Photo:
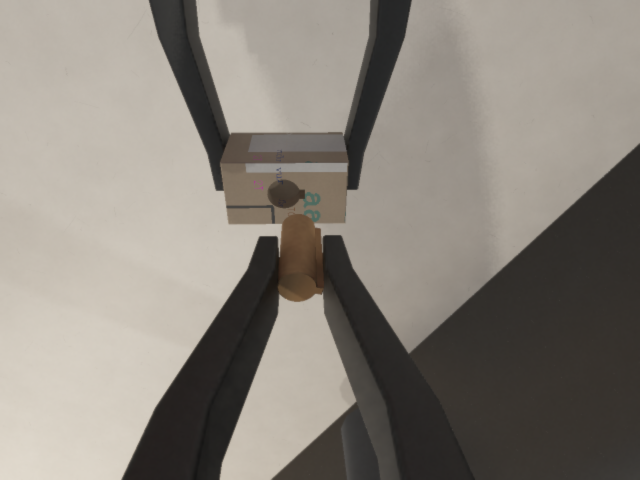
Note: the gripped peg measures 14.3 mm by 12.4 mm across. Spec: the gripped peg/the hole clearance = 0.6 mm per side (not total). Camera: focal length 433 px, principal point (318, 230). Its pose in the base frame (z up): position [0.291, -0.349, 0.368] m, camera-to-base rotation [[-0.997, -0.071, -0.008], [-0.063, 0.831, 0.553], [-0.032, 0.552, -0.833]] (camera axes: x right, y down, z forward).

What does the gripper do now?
Turn the gripped peg 13 degrees anticlockwise, as seen from its rear end. Shift the gripped peg 6.2 mm to the left. Then push it straight in.
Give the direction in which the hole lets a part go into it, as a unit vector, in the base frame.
[0.06, -0.01, -1.00]
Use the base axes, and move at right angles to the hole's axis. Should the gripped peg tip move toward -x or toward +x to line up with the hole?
+x
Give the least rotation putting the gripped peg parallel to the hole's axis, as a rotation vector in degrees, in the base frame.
[0, 0, 0]
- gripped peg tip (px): (298, 227)
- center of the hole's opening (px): (283, 194)
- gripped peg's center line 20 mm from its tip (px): (297, 261)
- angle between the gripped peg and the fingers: 1 degree
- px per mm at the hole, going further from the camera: 2.1
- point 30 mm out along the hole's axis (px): (280, 235)
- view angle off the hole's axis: 30 degrees
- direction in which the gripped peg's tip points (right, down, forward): [-0.03, -0.56, 0.83]
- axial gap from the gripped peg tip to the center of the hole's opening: 23.6 mm
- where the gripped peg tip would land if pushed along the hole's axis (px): (298, 195)
